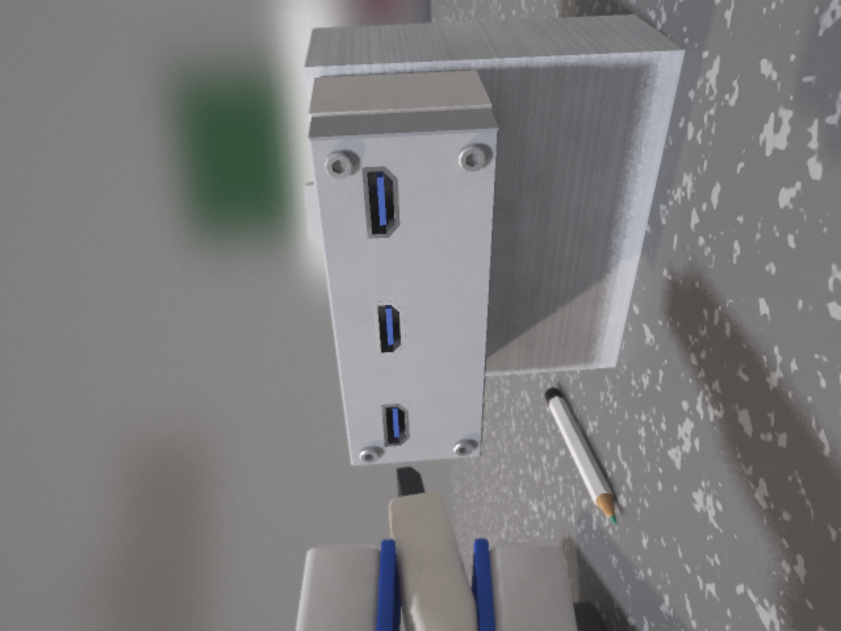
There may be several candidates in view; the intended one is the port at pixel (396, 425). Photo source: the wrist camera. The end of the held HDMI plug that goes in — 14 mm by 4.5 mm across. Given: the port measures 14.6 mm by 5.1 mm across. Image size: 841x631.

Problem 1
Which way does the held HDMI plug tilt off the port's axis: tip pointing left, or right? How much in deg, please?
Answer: left, 6 degrees

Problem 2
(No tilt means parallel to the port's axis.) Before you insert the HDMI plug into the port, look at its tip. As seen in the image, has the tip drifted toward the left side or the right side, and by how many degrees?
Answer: The left side, 6 degrees

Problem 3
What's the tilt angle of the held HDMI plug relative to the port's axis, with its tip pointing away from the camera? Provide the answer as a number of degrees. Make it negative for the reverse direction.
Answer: 11

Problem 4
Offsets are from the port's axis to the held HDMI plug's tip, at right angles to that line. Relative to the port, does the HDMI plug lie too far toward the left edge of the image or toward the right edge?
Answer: It lies too far toward the right edge.

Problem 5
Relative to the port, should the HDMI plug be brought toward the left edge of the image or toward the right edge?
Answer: It should be brought toward the left edge.

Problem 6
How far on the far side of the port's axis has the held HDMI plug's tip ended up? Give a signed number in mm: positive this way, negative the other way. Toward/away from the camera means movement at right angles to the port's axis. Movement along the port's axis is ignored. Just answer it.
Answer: -28.0

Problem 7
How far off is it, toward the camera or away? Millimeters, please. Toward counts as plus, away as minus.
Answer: +28.0 mm

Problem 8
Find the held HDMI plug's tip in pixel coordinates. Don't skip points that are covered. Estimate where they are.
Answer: [409, 494]

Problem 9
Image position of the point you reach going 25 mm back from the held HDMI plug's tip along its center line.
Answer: [434, 601]

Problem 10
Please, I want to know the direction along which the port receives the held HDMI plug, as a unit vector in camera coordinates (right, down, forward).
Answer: [-0.08, -0.61, 0.79]

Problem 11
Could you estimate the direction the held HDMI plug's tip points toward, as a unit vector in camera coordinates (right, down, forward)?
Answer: [-0.17, -0.44, 0.88]

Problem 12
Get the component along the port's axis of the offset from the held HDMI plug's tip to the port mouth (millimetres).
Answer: 44.0 mm

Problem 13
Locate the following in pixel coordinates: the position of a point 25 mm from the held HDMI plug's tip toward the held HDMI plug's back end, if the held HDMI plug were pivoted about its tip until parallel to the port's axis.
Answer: [419, 620]

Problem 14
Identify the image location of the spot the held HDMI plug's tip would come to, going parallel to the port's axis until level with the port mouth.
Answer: [398, 347]

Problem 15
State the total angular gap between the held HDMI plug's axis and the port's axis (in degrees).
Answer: 12 degrees
